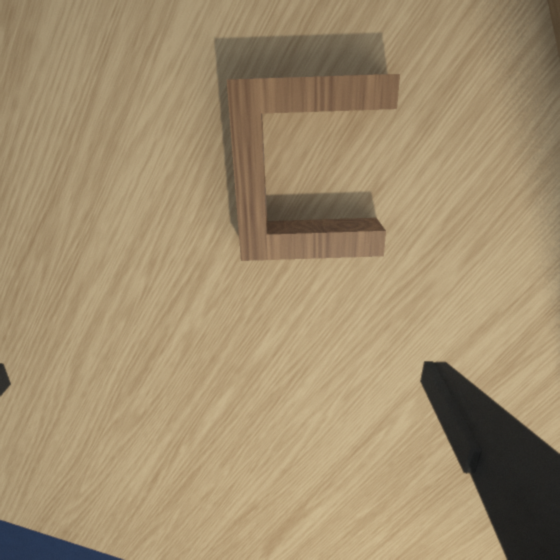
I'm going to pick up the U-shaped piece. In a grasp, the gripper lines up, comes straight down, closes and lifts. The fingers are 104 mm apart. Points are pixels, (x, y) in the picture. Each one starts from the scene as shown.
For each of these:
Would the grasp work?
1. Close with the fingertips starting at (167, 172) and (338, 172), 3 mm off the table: Yes.
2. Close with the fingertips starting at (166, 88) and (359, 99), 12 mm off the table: No.
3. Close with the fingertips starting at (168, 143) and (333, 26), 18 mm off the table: No.
